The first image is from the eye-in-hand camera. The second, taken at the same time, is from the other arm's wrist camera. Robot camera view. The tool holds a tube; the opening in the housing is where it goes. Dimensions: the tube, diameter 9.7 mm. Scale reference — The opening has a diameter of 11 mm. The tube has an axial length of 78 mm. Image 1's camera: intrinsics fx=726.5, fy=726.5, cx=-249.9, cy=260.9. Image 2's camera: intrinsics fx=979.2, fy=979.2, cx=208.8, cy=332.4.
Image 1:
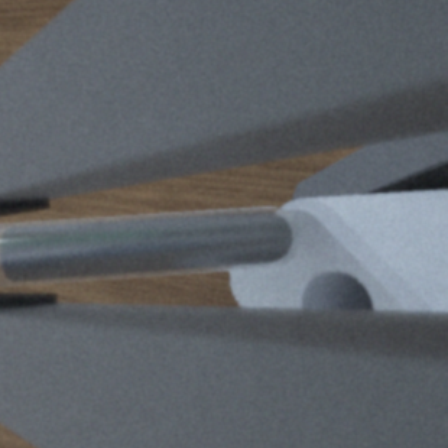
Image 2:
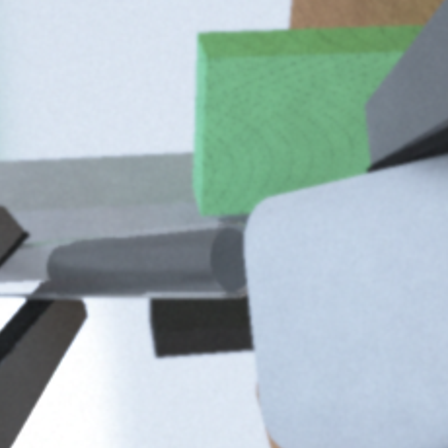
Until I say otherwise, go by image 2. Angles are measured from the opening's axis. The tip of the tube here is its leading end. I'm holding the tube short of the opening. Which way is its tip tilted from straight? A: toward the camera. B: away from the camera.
A
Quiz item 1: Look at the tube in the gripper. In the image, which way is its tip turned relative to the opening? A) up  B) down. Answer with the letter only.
B
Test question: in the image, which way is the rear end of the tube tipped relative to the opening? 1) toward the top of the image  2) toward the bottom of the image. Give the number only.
1
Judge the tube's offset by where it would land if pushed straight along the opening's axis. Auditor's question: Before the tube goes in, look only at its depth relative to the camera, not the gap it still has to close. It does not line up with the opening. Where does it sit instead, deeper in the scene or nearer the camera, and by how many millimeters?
Nearer the camera, 3.9 mm
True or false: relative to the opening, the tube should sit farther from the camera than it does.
True
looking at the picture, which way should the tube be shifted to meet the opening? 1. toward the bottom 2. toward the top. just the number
1
